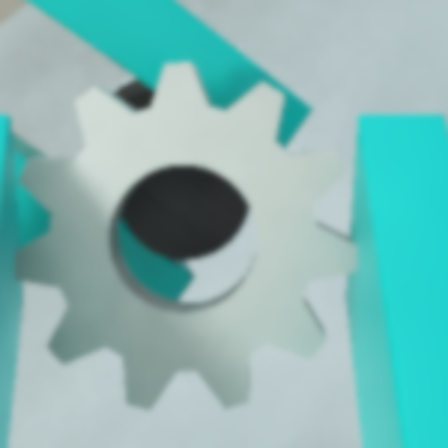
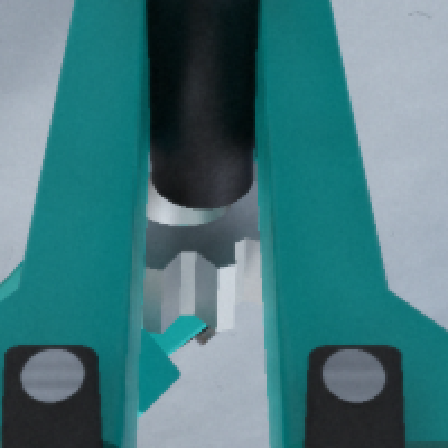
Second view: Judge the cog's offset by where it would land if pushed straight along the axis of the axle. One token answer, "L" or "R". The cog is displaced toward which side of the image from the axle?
L
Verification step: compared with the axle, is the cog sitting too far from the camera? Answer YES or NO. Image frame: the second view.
YES
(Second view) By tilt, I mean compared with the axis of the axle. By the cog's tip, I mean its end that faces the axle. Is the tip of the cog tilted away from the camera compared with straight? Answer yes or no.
yes
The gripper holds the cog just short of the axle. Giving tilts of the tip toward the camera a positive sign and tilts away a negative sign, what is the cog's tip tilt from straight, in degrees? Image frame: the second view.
-6°
